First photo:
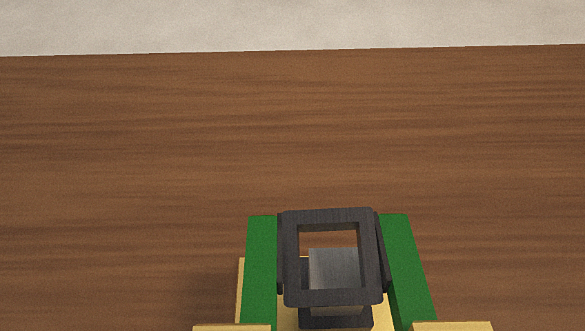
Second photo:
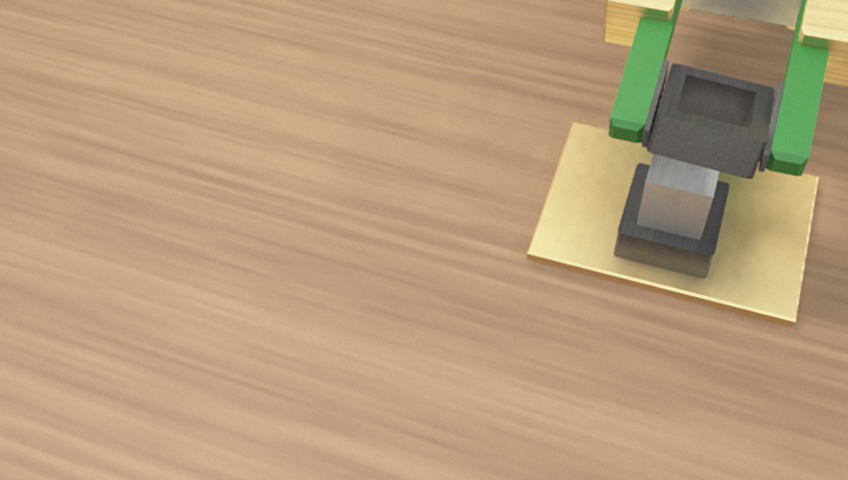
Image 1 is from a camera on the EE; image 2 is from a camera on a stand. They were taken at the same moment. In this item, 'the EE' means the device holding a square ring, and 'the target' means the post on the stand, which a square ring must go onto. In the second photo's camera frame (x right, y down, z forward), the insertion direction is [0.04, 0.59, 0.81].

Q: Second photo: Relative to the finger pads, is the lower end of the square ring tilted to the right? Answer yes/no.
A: no

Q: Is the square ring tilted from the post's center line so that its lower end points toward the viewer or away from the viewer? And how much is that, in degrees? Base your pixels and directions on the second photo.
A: 15 degrees toward

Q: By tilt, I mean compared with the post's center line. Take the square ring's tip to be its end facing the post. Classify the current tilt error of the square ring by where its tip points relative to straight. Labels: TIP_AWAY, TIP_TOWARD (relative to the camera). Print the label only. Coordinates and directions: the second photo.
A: TIP_TOWARD

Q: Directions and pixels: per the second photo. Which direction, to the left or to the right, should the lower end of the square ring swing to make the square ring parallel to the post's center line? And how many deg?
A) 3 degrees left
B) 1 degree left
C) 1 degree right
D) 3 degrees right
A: D

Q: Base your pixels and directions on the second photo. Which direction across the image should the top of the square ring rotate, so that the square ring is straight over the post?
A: Left

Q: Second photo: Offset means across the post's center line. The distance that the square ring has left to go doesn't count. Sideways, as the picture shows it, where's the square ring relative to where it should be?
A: Too far right
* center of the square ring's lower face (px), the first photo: (329, 260)
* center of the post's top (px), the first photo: (336, 272)
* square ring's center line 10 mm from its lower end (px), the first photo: (329, 256)
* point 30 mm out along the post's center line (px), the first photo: (343, 237)
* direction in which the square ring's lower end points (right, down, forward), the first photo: [0.08, 0.38, 0.92]
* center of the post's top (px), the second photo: (685, 164)
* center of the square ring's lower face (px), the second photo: (704, 138)
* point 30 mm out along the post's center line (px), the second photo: (703, 94)
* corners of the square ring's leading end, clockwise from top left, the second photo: (661, 98), (761, 124), (752, 181), (645, 152)
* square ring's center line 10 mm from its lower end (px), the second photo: (714, 109)
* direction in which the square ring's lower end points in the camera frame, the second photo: [-0.10, 0.75, 0.65]
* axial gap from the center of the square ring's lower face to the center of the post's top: 12.7 mm
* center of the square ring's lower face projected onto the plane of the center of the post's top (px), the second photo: (697, 166)
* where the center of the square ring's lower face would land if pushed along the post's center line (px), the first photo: (327, 273)

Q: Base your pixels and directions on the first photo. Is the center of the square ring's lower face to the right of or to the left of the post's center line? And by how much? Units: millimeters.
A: 3.3 mm left

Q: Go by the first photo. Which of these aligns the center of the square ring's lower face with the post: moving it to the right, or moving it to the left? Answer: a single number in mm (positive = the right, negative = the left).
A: +3.3
